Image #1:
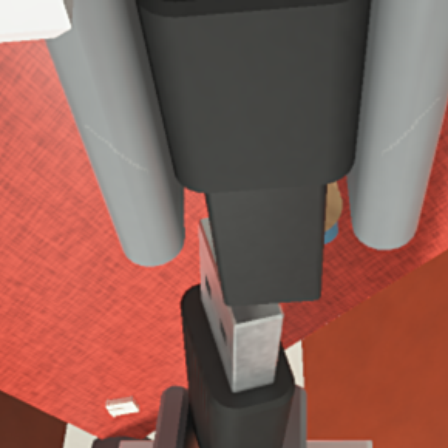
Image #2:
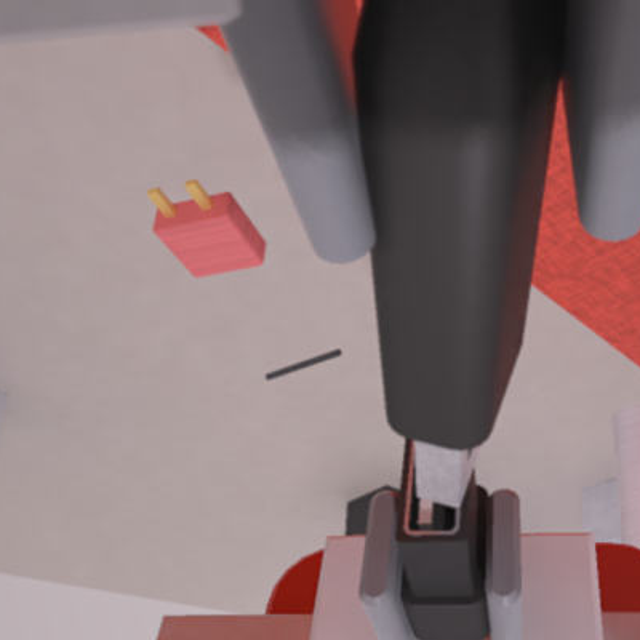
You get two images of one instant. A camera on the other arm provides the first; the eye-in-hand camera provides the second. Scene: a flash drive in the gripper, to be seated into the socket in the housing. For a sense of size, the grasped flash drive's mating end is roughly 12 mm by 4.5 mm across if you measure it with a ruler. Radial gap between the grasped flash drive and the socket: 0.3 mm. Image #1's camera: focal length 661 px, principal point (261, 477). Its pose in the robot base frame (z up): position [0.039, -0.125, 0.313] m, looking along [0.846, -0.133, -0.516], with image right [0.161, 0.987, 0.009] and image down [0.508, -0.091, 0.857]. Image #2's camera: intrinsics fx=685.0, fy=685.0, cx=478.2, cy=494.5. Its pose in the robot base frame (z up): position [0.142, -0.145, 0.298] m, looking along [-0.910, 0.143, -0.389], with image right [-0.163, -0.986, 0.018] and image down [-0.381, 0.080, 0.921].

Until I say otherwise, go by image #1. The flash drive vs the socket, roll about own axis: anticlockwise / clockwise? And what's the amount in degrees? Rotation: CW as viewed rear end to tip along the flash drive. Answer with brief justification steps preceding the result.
Across its tip, its midline runs from (215, 270) to (264, 260)
Matched to the socket, that would run from (214, 265) to (265, 265)
So it's rolled about 15° clockwise
So: Clockwise, 15 degrees
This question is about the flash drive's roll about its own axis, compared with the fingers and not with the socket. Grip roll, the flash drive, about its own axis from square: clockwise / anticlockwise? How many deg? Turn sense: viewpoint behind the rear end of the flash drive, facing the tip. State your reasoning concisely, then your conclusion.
Across its tip, its midline runs from (215, 270) to (264, 260)
Square in the fingers, that would run from (214, 264) to (265, 266)
So it's rolled about 18° clockwise
So: Clockwise, 18 degrees
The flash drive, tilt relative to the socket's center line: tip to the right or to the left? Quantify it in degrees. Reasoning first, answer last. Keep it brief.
Tip at (240, 265)
30 mm back along its center line: (233, 415)
If it were straight, that would be at (258, 412)
The difference has a component of 25.3 px to the left
At about 7.67 px/mm, that's 25.3 / 7.67 = 3.3 mm
Its rear end leans asin(3.3 / 30) = 6° that way, so its tip points to the right
So: Right, 6 degrees
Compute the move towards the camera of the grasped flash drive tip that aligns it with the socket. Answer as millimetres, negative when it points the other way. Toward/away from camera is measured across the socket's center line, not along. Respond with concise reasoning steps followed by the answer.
Image #1: tip at (240, 265), socket at (267, 224)
Image #2: tip at (454, 457), socket at (434, 482)
Let g be the gap along the axis, d the offset away from image #1's camera, and s the offset to the right in image #1
s ≈ -2.7 mm
In image #1 it looks 3.2 mm out along the axis: 0.65 g - 0.76 d - 0.03 s = 3.2
In image #2 it looks 2.2 mm out along the axis: 0.58 g + 0.79 d + 0.2 s = 2.2
Solving: g = 4.8 mm, d = 0.0 mm
So: 0.0
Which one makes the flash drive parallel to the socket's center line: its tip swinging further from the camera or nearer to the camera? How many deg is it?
0 degrees
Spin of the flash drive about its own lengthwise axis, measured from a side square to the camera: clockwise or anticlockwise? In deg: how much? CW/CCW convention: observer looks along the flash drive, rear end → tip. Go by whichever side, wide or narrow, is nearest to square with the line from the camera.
Clockwise, 19 degrees
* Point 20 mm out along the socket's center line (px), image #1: (275, 352)
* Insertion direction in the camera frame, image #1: [-0.05, -0.34, -0.94]
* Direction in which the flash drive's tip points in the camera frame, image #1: [0.06, -0.35, -0.93]
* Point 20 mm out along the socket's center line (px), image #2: (408, 349)
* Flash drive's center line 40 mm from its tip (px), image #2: (470, 32)
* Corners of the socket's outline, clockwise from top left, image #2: (415, 438), (459, 437), (455, 531), (407, 531)
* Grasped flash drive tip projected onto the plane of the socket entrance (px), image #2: (458, 483)
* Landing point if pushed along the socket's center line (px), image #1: (235, 228)
